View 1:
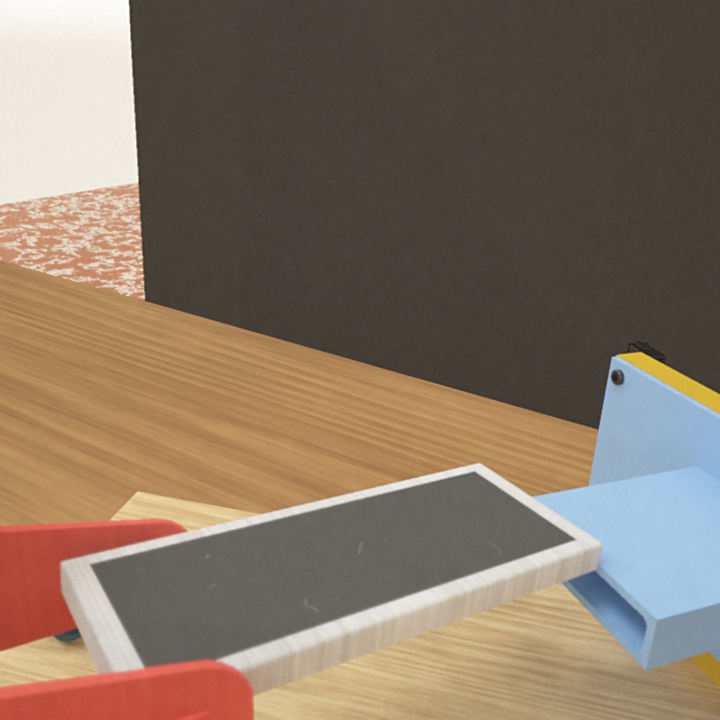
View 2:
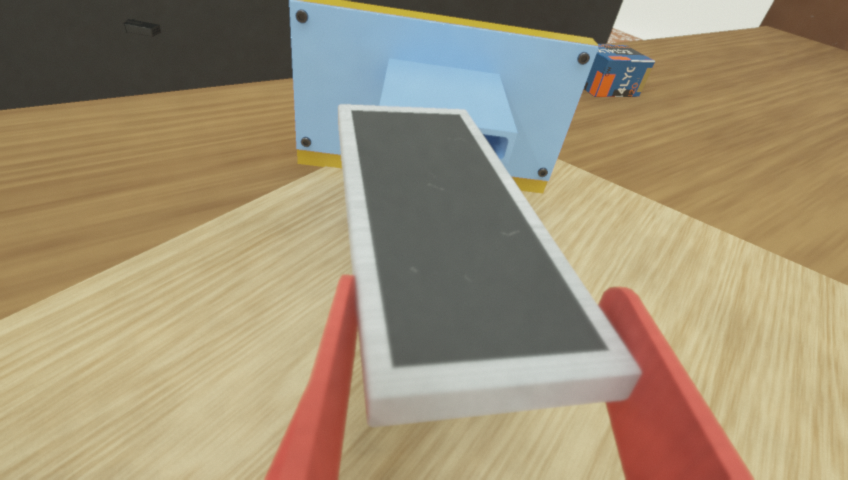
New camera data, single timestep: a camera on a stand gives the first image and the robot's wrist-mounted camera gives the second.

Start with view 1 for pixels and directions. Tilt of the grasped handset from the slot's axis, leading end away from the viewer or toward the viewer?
away

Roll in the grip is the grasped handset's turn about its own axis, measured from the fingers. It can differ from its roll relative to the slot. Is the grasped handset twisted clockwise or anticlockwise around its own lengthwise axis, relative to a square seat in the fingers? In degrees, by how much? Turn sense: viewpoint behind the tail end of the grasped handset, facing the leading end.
4° clockwise

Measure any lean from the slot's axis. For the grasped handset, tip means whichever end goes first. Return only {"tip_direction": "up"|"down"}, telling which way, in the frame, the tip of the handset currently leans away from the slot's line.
{"tip_direction": "up"}

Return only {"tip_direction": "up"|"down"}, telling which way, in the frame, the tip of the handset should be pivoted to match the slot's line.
{"tip_direction": "down"}

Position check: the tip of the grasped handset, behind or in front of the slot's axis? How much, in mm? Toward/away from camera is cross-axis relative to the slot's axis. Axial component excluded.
7 mm behind

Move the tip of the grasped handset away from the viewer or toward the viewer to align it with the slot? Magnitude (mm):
7 mm toward

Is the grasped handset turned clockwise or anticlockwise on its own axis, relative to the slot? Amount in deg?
1° anticlockwise

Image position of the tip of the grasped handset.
[533, 512]

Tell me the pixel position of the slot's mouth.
[580, 575]

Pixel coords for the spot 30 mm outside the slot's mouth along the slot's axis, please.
[480, 599]

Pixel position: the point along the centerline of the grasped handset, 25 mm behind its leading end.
[463, 532]

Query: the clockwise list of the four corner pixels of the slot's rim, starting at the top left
[531, 509], [648, 621], [640, 655], [526, 539]

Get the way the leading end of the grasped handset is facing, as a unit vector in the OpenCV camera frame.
[0.84, -0.11, 0.54]

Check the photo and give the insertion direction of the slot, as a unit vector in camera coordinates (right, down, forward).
[0.93, -0.10, 0.36]

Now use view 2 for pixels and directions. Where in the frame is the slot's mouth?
[445, 141]

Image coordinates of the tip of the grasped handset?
[403, 117]

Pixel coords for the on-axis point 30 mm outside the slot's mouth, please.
[447, 182]

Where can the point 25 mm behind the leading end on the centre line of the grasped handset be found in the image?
[415, 147]

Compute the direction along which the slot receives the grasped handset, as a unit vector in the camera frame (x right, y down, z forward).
[0.02, -0.65, 0.76]

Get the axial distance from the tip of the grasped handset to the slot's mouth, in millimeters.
5

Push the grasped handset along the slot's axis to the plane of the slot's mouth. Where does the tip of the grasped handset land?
[404, 111]

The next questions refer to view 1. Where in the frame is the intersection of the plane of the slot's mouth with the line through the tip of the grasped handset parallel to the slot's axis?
[548, 509]
